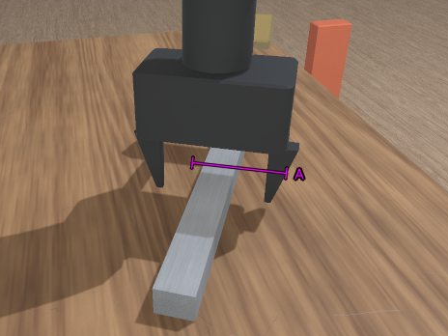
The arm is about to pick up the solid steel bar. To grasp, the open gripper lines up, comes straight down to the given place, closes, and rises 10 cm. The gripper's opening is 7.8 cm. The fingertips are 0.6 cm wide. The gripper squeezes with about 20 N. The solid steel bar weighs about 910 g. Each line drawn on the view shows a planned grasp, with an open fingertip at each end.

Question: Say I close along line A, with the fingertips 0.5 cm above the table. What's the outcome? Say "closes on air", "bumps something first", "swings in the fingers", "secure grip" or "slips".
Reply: swings in the fingers
